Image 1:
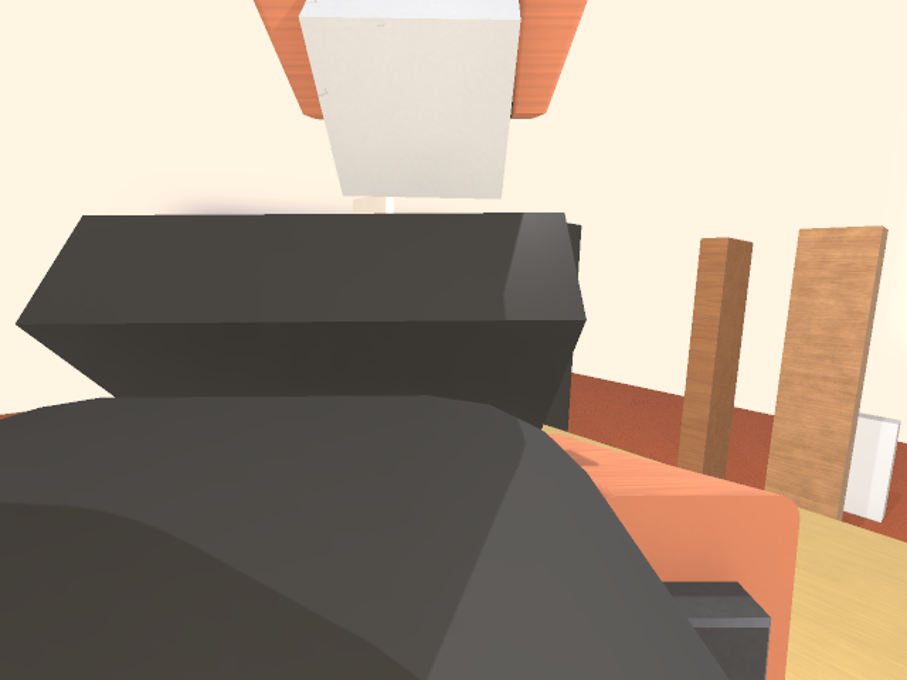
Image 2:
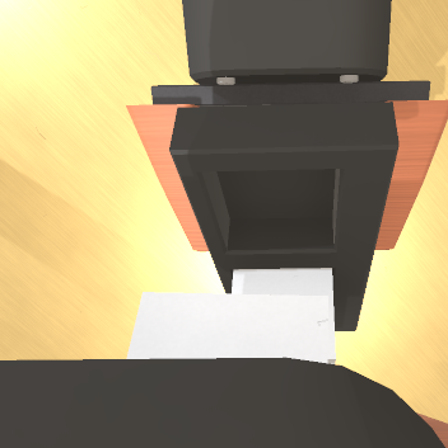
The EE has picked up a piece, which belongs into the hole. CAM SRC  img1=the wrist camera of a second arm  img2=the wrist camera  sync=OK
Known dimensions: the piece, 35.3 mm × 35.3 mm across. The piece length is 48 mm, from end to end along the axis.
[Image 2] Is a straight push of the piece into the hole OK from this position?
Not yet. Swing the piece's tail end 2 degrees right, pivoting on its leading end. Shift the piece 5.8 mm right and 10.1 mm away from the camera. Then push it straight in.
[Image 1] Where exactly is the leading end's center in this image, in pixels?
[416, 122]
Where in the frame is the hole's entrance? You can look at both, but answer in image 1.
[384, 332]
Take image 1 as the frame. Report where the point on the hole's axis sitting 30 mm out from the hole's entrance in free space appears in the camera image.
[395, 206]
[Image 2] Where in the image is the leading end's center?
[247, 331]
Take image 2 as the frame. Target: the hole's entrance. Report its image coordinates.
[275, 217]
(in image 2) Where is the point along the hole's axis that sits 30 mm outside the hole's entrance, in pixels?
[272, 309]
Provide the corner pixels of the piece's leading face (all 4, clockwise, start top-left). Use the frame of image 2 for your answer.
[142, 291], [328, 296], [324, 359], [191, 355]
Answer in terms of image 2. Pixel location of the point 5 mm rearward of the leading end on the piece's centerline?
[245, 351]
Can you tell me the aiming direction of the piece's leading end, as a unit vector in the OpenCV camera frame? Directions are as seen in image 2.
[0.04, -0.89, 0.45]
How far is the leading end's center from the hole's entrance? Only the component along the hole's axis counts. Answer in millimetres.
40.8 mm
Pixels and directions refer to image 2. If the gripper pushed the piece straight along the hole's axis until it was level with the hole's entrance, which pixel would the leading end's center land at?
[256, 192]
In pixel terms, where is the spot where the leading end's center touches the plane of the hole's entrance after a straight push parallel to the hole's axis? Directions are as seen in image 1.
[406, 289]
